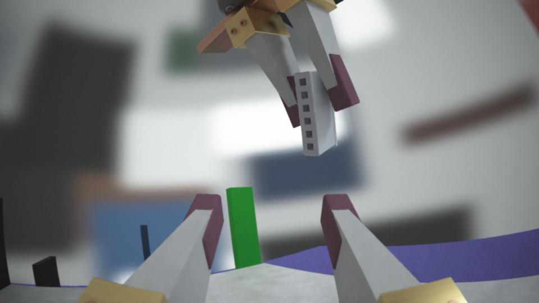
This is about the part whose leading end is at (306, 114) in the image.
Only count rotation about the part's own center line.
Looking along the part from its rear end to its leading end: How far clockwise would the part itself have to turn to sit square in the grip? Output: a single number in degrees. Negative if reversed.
18
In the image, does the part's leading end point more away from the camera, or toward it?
Toward
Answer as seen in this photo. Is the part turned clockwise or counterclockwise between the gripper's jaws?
Clockwise
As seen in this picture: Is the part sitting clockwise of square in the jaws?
Yes
